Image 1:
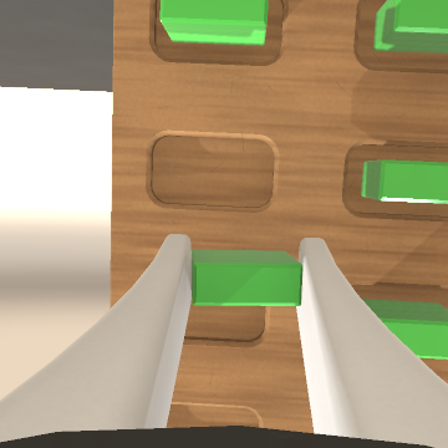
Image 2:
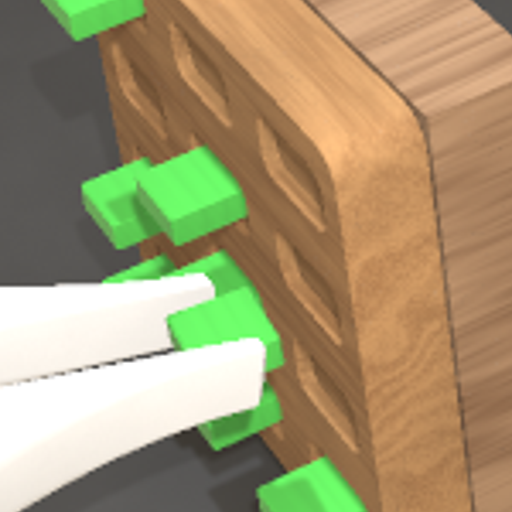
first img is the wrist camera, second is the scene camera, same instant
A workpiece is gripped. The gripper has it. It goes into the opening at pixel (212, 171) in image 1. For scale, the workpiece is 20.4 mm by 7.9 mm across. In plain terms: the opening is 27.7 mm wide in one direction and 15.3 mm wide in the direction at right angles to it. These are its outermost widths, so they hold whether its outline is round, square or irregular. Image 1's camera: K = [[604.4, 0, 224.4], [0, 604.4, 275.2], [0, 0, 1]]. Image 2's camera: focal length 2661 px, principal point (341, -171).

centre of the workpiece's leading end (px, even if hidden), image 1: (238, 268)
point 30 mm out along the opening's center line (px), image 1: (202, 172)
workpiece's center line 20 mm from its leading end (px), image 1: (248, 285)
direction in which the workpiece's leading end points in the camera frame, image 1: [-0.07, -0.17, 0.98]
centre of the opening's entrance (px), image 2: (325, 394)
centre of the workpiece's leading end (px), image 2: (267, 324)
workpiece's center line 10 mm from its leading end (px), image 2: (224, 340)
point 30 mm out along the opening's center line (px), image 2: (206, 450)
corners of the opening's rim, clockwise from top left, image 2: (292, 334), (351, 405), (359, 456), (301, 384)
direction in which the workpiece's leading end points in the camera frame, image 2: [0.92, -0.29, 0.27]
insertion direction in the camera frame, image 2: [0.87, -0.33, 0.36]
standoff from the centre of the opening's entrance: 8.4 mm
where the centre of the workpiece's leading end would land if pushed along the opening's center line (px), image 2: (300, 309)
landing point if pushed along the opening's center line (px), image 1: (238, 262)
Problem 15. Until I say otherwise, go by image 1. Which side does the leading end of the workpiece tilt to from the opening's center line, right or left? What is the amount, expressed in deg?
left, 6°
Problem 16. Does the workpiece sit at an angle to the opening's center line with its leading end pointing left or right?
left
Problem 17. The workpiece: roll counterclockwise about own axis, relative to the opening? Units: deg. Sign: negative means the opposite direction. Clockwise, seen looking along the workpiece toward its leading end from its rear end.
1
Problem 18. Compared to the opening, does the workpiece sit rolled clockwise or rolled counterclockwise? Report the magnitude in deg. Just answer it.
counterclockwise, 1°
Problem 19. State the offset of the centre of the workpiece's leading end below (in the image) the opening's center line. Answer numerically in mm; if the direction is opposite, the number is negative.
20.4
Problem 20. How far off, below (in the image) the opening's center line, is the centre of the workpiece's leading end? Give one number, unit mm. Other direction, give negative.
20.4
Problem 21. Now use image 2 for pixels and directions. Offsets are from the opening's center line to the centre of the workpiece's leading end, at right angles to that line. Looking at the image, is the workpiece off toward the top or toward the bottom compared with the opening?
It's off toward the top of the image.
